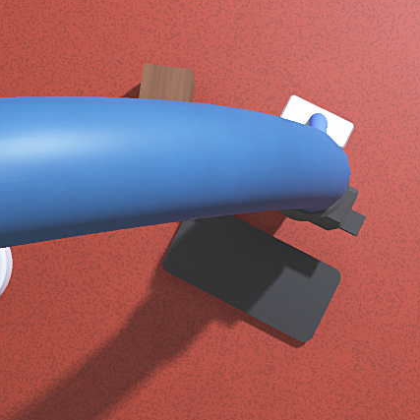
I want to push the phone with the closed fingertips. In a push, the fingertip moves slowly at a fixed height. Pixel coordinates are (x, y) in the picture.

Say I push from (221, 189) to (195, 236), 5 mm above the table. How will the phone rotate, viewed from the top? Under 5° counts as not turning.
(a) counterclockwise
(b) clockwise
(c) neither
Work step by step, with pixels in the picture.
In the picture, it goes mostly down.
The center of mass is at (251, 270).
The push's line passes left of the center of mass.
Pushing down, left of the center of mass, turns it counterclockwise.
Answer: a
